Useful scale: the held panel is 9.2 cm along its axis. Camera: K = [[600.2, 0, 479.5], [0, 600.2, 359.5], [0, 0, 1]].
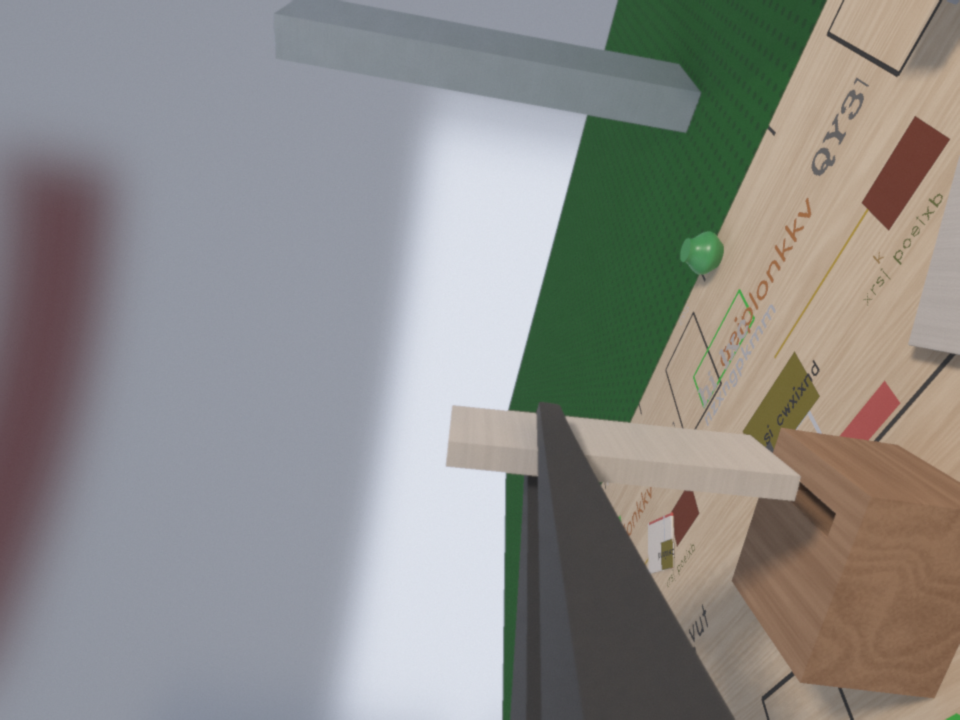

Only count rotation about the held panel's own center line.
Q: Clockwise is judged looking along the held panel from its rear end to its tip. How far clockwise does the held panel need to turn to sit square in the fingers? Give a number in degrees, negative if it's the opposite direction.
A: +16
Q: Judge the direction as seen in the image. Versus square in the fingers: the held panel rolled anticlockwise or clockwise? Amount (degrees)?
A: anticlockwise, 16 degrees
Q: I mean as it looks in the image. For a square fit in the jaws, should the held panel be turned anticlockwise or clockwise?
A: clockwise
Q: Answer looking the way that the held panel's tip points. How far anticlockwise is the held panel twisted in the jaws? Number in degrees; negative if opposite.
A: +16
